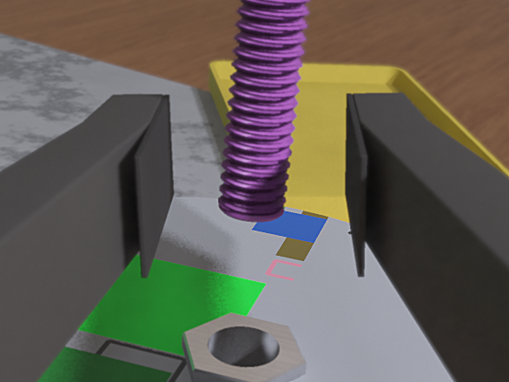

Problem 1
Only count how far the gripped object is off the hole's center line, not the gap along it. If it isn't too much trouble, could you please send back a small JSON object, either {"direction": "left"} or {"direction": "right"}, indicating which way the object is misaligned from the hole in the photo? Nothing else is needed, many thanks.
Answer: {"direction": "left"}

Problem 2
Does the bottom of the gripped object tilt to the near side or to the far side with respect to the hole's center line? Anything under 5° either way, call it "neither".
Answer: neither

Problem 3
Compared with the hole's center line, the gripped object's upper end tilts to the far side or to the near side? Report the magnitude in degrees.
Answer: far side, 3°

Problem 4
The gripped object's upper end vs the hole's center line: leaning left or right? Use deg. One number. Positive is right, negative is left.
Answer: 1

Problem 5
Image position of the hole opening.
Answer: (243, 346)

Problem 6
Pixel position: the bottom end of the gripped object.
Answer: (251, 209)

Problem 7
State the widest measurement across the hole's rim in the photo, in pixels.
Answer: 72 px

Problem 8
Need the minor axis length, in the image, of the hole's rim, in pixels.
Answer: 40 px

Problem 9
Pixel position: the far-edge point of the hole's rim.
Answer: (245, 326)

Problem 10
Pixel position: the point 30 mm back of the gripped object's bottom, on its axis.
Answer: (269, 41)

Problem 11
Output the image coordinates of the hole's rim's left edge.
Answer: (207, 343)

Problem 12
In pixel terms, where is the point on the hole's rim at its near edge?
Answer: (241, 367)

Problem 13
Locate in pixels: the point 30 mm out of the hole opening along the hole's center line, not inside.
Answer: (257, 198)

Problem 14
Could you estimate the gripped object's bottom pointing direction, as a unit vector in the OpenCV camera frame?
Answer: [-0.11, 0.94, 0.32]

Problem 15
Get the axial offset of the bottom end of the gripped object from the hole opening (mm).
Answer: 27.9 mm

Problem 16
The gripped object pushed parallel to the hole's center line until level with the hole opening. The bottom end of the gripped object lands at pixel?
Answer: (238, 346)

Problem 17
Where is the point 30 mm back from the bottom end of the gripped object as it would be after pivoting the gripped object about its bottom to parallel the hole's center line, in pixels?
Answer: (266, 43)
